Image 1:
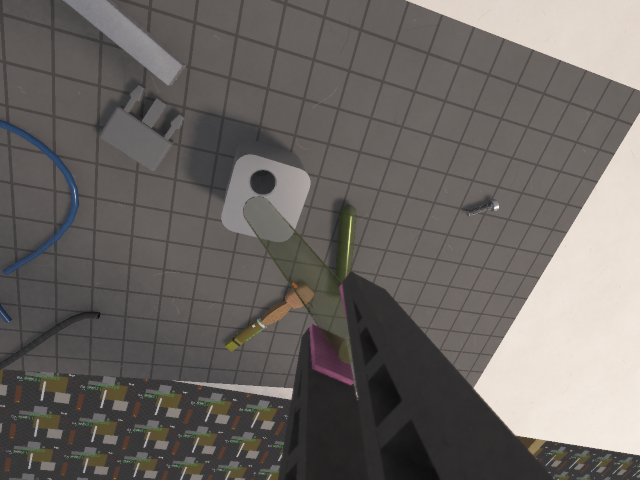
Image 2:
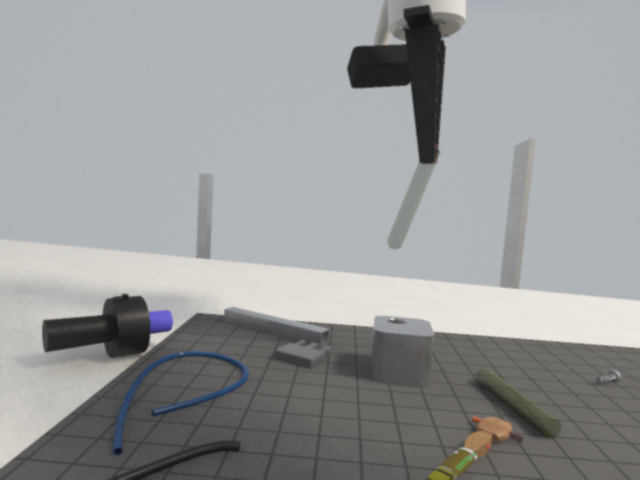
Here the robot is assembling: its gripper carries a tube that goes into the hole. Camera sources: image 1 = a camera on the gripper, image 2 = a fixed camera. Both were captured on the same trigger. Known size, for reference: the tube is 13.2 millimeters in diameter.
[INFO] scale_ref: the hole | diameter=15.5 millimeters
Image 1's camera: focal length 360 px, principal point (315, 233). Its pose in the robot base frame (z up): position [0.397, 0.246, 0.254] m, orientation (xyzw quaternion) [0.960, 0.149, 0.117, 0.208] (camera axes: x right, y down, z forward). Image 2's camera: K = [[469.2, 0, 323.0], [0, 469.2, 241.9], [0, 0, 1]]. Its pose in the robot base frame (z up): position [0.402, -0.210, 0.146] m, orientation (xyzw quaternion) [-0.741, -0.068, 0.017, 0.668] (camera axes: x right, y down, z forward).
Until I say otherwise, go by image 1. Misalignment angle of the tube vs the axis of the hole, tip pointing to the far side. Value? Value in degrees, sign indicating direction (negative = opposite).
-4

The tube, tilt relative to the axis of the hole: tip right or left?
Left

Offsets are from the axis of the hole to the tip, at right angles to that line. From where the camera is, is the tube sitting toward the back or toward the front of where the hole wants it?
front
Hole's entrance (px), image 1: (262, 182)
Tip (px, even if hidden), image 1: (253, 205)
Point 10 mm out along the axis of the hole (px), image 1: (263, 188)
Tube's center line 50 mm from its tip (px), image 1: (299, 263)
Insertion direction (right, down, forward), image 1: [-0.16, -0.43, 0.89]
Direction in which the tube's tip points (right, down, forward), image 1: [-0.44, -0.46, 0.77]
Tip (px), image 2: (392, 248)
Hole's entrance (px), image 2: (396, 321)
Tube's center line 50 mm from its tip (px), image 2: (414, 193)
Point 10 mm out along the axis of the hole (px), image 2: (397, 309)
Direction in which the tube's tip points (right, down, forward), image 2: [-0.36, 0.93, 0.11]
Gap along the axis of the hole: 60.1 mm
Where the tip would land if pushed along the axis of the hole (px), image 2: (386, 318)
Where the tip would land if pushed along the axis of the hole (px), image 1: (252, 168)

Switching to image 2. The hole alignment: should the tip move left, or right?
Right

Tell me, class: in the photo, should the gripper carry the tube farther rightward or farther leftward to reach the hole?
It should carry it farther rightward.
